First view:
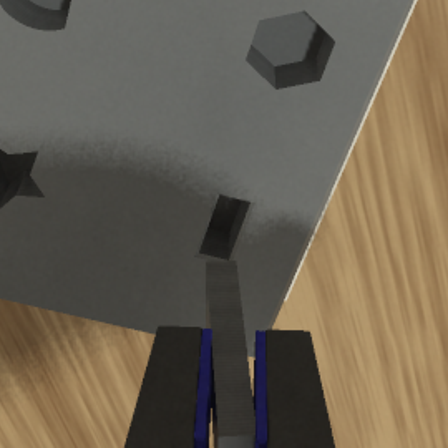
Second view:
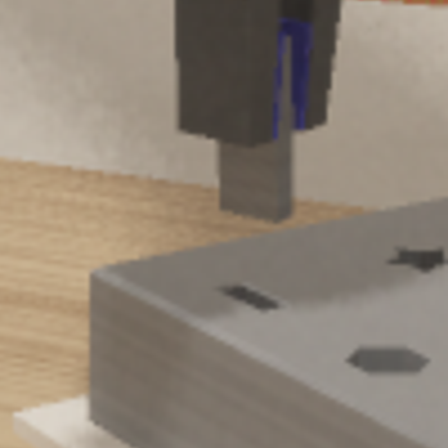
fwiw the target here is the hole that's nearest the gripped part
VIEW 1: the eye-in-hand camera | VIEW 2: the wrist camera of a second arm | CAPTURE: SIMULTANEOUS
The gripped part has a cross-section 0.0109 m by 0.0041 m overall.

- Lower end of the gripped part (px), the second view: x=256, y=213
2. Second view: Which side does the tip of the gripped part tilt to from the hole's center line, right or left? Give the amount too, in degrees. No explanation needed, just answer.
5 degrees right
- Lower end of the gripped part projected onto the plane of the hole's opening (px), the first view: x=223, y=231
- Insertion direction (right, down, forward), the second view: [0.00, 0.87, 0.50]
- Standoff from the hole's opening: 13 mm
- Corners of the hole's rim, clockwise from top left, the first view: x=219, y=196, x=250, y=204, x=228, y=262, x=198, y=255
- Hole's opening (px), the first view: x=224, y=230
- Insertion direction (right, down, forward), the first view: [0.02, -0.43, 0.90]
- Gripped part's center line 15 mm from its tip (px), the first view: x=228, y=382
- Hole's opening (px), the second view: x=252, y=296
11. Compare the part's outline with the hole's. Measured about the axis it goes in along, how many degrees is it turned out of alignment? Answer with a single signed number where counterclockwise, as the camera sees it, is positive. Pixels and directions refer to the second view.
+15 degrees
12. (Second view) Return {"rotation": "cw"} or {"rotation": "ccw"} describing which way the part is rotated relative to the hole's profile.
{"rotation": "ccw"}
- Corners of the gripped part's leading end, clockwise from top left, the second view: x=219, y=211, x=236, y=202, x=294, y=215, x=277, y=223
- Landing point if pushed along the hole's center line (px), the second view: x=252, y=295
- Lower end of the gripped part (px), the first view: x=220, y=291
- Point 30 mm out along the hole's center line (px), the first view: x=217, y=394
